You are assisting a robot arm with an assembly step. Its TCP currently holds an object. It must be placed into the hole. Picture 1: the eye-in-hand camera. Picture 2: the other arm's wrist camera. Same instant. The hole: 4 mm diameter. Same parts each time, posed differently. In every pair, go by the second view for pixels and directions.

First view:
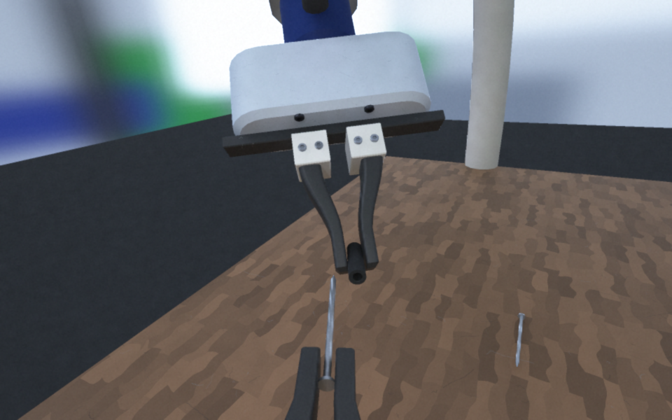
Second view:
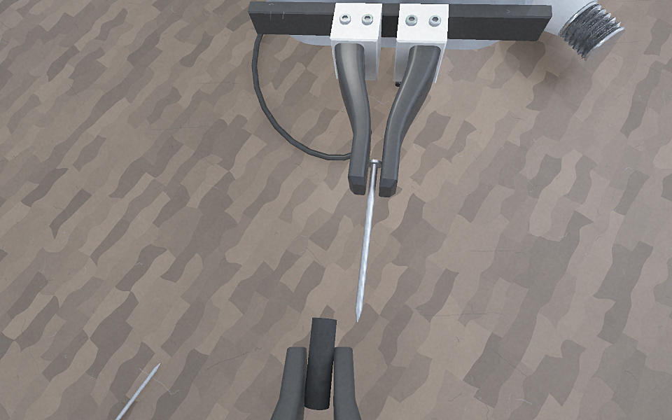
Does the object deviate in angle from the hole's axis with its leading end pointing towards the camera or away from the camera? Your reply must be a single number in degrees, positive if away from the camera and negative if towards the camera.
-1

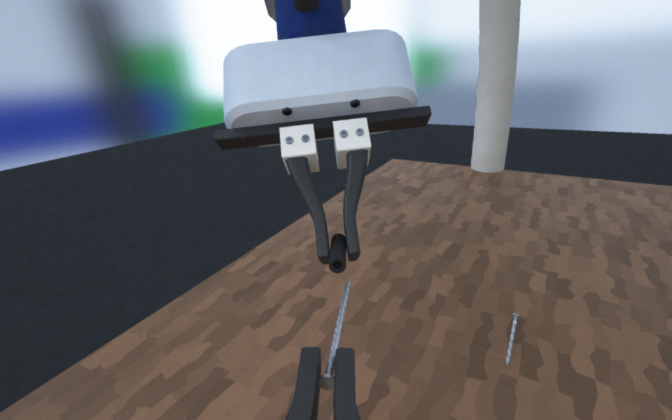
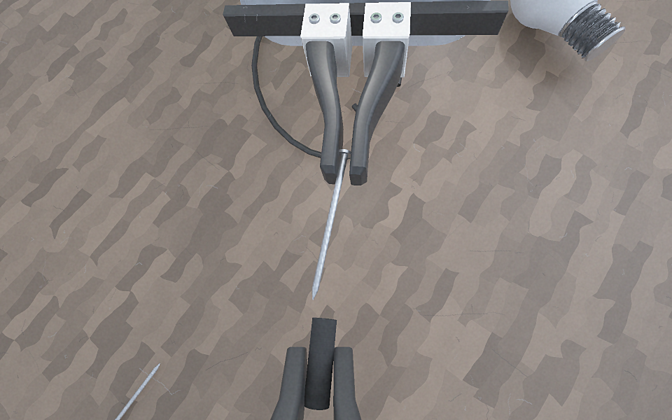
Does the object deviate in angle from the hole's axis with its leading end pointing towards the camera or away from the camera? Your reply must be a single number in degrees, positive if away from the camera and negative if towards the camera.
2

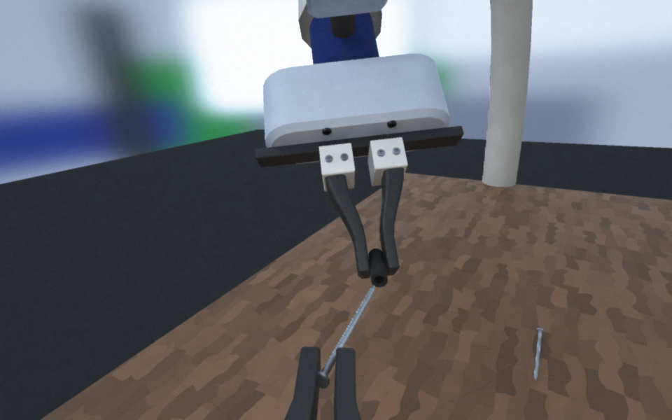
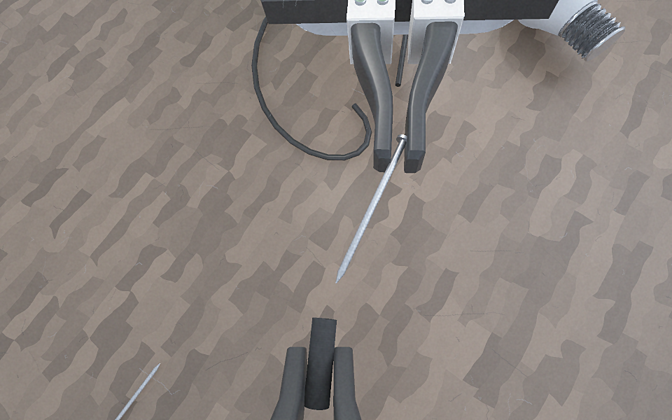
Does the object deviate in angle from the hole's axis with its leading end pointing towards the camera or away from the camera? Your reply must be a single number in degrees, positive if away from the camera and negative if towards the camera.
2

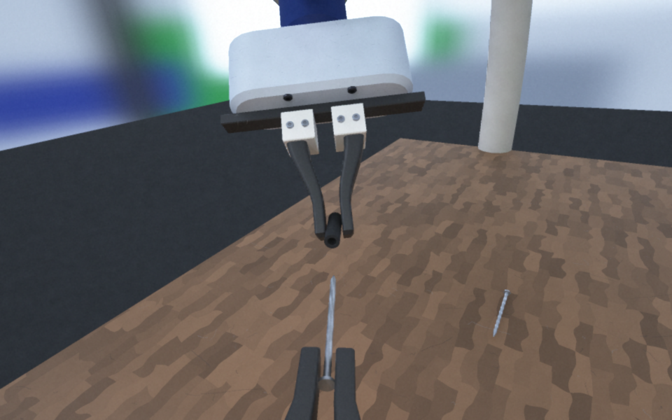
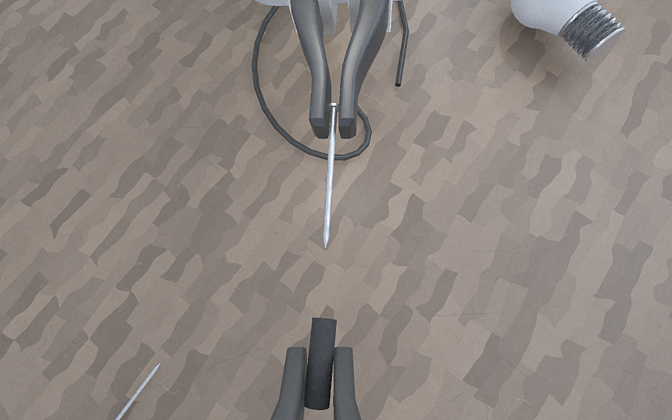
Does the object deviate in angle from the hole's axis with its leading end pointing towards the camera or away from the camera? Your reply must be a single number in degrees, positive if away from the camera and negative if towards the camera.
1

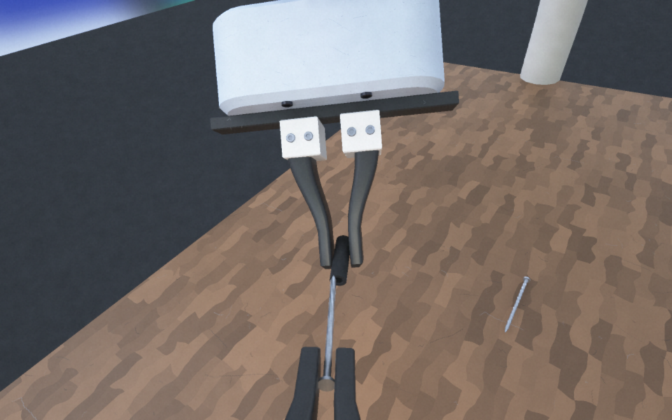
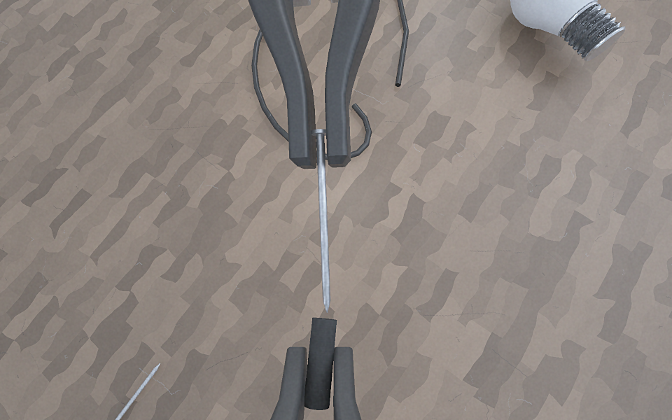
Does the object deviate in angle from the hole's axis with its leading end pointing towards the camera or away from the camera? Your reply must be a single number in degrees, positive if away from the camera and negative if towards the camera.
16

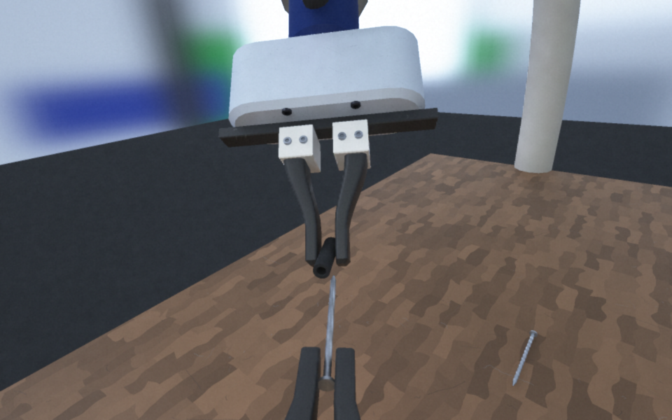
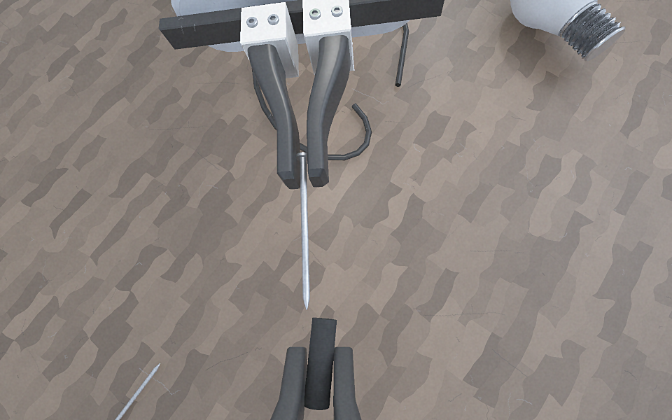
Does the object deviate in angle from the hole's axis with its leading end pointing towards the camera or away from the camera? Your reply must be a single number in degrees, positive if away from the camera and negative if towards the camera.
-2
